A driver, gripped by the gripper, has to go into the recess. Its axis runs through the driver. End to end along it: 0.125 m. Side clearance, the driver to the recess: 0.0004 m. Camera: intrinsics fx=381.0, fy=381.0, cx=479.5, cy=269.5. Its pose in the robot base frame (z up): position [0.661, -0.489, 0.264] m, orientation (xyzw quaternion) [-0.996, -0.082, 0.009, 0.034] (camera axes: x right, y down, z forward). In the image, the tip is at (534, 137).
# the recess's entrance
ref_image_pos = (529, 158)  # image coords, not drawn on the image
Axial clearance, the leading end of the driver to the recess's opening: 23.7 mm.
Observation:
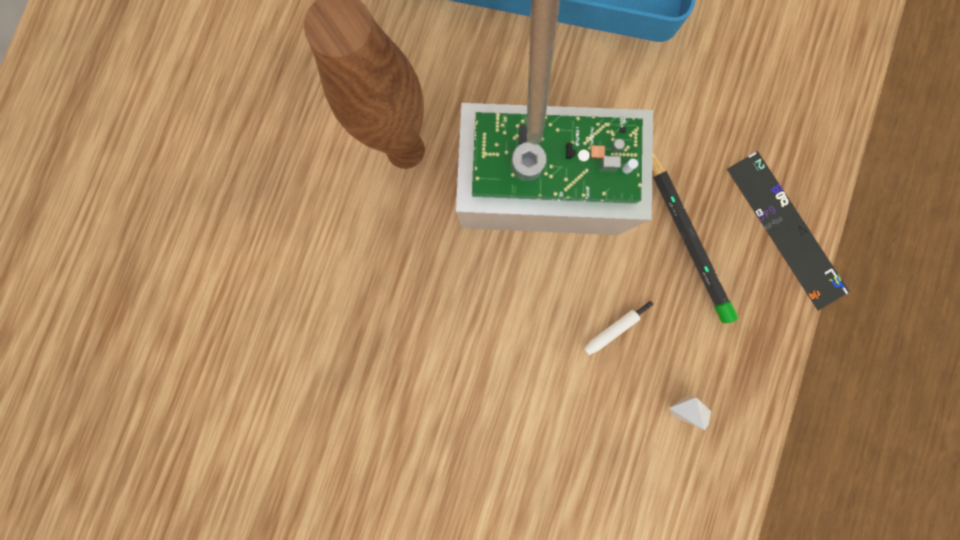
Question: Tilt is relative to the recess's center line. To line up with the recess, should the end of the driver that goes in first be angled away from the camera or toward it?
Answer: away
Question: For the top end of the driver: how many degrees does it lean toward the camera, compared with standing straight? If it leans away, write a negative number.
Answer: -5.7°
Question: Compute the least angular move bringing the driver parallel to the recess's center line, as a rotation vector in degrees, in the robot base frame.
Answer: [7, 6, 0]
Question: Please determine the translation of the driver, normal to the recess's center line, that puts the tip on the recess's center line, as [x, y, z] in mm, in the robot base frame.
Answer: [0.4, -0.7, 0.0]
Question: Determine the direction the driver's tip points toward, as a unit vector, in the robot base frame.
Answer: [0.10, -0.11, -0.99]
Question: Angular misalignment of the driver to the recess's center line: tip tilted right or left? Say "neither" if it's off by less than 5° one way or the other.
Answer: right
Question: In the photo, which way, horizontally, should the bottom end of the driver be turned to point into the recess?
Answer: Left
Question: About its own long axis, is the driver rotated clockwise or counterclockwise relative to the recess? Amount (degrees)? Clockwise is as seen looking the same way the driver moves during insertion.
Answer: counterclockwise, 1.1°
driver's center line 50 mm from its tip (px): (541, 56)
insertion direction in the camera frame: [0.01, 0.07, 1.00]
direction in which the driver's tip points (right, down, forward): [0.10, 0.20, 0.98]
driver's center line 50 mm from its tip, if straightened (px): (554, 73)
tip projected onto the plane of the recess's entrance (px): (528, 156)
